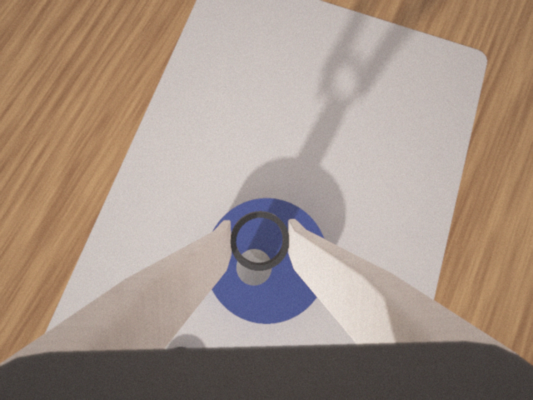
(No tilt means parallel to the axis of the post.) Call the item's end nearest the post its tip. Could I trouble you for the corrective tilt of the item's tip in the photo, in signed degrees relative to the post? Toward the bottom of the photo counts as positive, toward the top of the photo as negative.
+15°

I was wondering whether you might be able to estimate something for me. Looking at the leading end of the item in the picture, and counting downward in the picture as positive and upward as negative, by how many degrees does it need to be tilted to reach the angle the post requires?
+15°

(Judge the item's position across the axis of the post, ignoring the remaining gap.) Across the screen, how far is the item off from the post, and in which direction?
3 mm to the right

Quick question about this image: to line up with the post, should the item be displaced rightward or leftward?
It should be displaced leftward.

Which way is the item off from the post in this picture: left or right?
right

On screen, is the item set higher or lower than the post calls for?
higher

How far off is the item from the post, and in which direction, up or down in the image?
16 mm up

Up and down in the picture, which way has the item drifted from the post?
Up
